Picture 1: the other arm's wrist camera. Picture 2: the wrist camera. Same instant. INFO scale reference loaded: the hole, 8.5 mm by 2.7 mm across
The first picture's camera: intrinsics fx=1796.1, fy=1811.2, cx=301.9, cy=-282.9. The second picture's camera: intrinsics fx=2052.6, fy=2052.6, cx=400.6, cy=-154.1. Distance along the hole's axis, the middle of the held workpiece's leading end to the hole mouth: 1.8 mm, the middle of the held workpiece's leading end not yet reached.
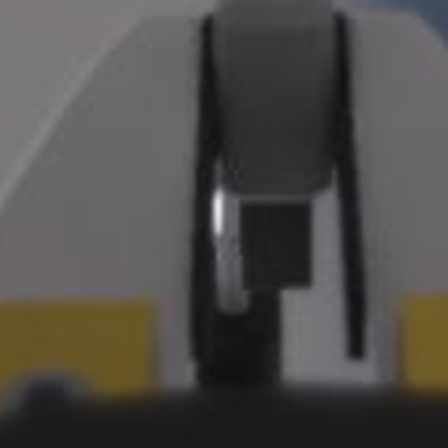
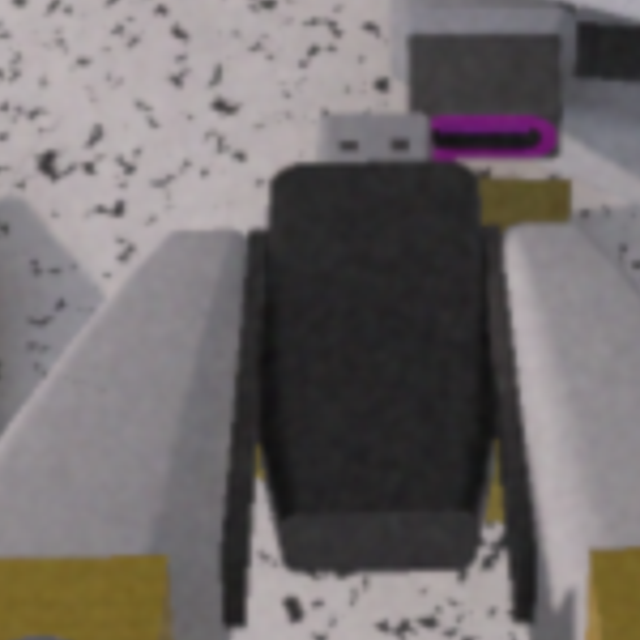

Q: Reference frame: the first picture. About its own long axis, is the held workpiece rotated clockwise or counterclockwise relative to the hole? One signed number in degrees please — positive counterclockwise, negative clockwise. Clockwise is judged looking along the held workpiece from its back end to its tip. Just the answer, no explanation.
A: -1
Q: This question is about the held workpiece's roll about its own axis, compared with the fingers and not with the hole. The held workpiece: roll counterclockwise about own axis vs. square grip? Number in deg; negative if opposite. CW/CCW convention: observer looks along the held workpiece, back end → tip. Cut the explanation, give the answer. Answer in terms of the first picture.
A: 1
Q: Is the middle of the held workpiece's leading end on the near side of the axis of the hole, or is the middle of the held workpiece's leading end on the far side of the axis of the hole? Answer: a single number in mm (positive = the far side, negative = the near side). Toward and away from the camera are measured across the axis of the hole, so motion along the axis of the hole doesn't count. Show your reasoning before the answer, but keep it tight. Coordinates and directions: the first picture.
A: The first picture: tip at (231, 213), hole at (277, 249)
The second picture: tip at (373, 122), hole at (485, 137)
Let g be the gap along the axis, d the offset away from the first picture's camera, and s the offset to the right in the first picture
s ≈ -3.6 mm
In the first picture it looks -3.0 mm out along the axis: 0.83 g - 0.55 d - 0.01 s = -3.0
In the second picture it looks -8.0 mm across the axis (right is positive): -1.0 d - 0.04 s = -8.0
Solving: g = 1.7 mm, d = 8.1 mm
Answer: 8.1
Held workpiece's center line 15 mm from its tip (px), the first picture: (234, 371)
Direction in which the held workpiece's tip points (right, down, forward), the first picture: [-0.01, -0.96, -0.26]
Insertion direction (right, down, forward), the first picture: [-0.01, -0.96, -0.29]
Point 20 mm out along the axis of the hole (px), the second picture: (490, 363)
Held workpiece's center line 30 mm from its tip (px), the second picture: (378, 488)
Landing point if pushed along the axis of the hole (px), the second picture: (374, 104)
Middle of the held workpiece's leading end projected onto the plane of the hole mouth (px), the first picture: (231, 194)
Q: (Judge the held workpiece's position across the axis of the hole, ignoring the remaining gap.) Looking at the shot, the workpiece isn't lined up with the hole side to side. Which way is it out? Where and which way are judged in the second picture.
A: Left
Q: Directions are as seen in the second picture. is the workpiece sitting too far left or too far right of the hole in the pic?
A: too far left
